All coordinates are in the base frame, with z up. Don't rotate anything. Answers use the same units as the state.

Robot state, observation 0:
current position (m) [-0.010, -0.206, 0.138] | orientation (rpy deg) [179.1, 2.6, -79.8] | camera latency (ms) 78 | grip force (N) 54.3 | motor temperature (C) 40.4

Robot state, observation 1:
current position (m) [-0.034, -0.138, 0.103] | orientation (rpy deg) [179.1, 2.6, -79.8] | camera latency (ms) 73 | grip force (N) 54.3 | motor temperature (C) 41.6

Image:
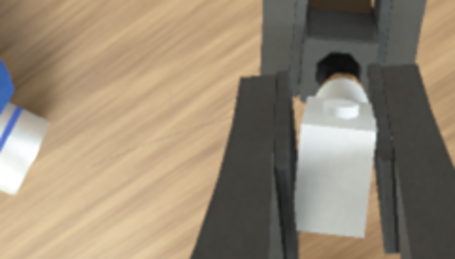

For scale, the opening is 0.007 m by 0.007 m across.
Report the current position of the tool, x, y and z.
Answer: [-0.034, -0.138, 0.103]

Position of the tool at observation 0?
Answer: [-0.010, -0.206, 0.138]
